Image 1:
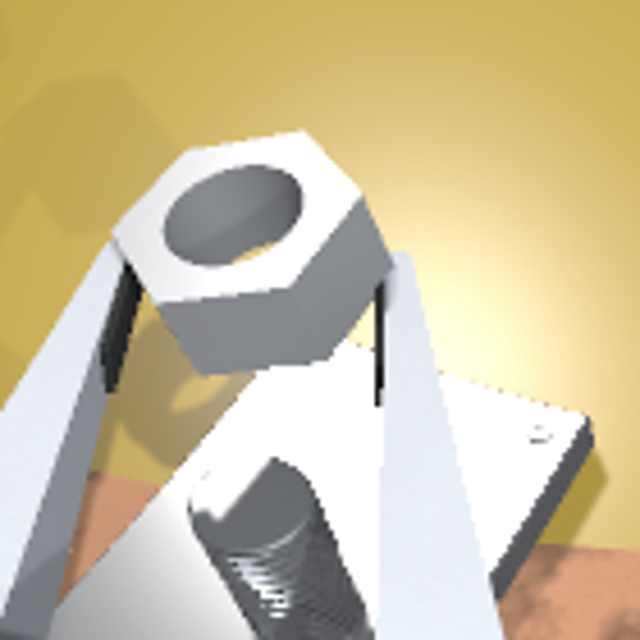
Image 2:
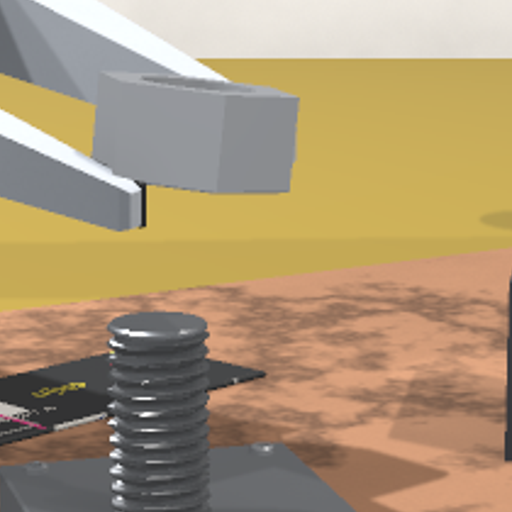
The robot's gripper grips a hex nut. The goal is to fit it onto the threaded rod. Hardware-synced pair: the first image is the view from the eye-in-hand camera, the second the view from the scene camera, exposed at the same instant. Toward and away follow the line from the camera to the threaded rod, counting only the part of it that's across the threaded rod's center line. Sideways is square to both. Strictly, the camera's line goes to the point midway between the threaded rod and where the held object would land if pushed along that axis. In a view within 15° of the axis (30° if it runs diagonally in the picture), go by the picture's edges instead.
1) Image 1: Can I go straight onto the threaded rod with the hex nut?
Not yet. Tilt the hex nut's rear end 5 deg to the right and 5 deg toward the viewer, pivoting on its leading end. Shift the hex nut 12.7 mm to the left and 11.3 mm toward the viewer. Then slide it straight on.
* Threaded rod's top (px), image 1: [250, 501]
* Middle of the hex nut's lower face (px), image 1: [273, 290]
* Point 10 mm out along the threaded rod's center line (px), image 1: [229, 460]
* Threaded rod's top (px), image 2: [157, 321]
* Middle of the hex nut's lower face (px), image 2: [189, 179]
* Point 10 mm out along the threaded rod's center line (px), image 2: [156, 257]
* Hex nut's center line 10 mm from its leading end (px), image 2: [196, 109]
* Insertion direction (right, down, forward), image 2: [-0.01, 0.96, 0.28]
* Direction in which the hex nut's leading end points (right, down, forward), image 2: [-0.11, 0.97, 0.22]
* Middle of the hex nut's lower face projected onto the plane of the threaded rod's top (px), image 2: [191, 346]
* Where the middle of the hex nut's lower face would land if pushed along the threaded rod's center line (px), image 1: [317, 404]
